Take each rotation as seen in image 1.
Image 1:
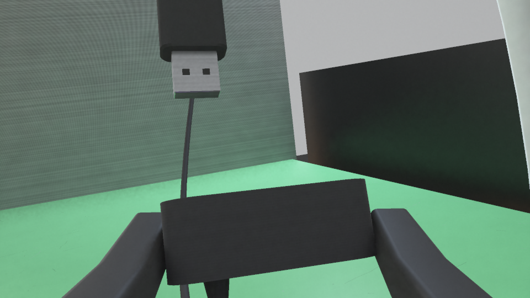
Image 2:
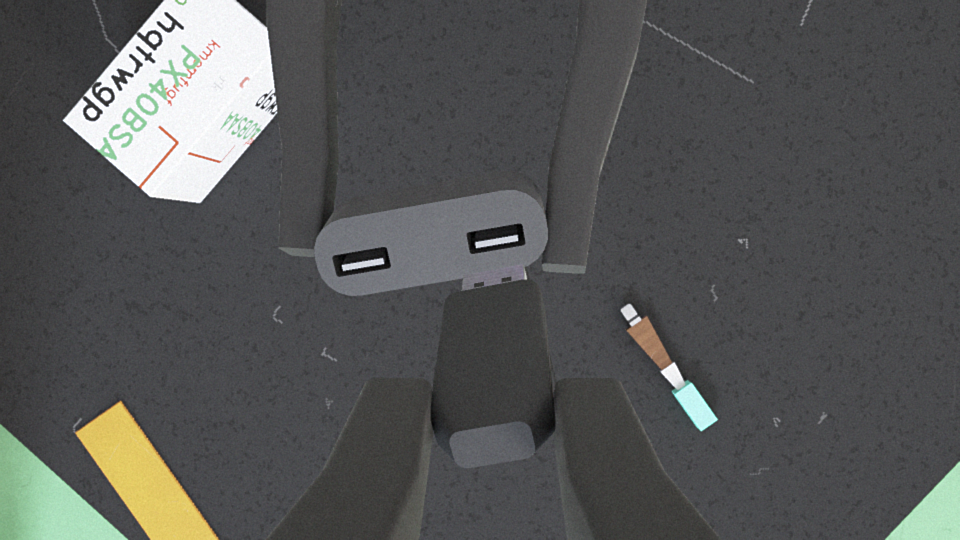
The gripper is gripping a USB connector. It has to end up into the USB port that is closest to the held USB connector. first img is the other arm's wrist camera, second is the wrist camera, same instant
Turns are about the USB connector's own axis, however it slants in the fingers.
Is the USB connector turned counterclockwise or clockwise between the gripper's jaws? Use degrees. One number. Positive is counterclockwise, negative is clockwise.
-12

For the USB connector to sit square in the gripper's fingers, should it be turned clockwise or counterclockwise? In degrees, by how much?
12° counterclockwise
